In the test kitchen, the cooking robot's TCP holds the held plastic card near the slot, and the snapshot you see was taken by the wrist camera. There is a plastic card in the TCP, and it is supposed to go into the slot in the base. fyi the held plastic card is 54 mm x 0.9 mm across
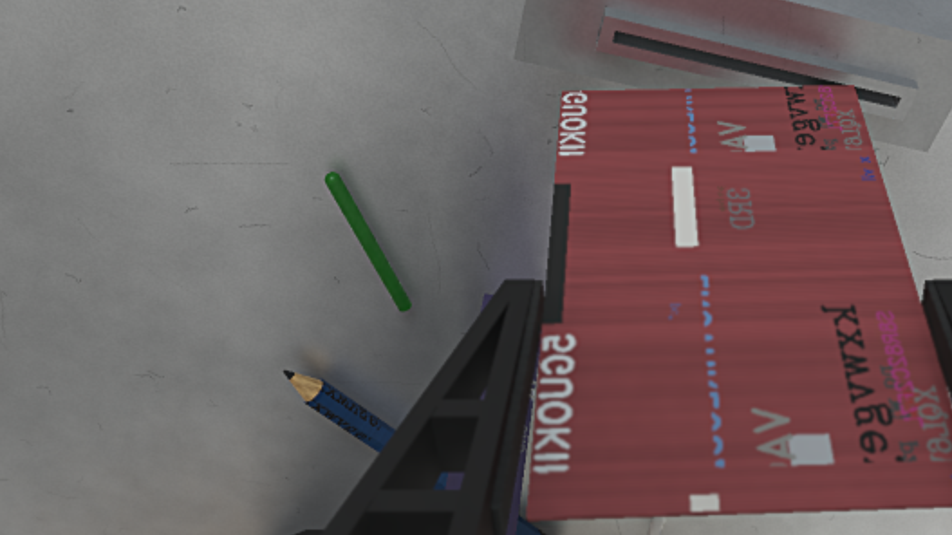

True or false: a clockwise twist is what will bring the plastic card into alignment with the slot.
True

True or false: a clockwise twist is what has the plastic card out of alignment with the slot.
False

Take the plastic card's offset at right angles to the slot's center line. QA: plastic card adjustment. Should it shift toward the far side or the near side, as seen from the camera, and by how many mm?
Near side, 1.3 mm

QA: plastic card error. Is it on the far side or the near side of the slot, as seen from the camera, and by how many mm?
Far side, 1.3 mm

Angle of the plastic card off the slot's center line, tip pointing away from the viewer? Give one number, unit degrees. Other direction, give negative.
-1

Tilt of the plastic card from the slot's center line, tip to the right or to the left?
left
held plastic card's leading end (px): [708, 89]
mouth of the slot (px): [759, 70]
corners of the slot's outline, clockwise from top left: [615, 30], [901, 97], [895, 108], [612, 42]
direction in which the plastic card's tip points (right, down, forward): [-0.04, -0.66, 0.75]
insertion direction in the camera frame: [0.00, -0.64, 0.77]
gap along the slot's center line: 2.7 mm
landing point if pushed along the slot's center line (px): [707, 81]
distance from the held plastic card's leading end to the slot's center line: 9.9 mm
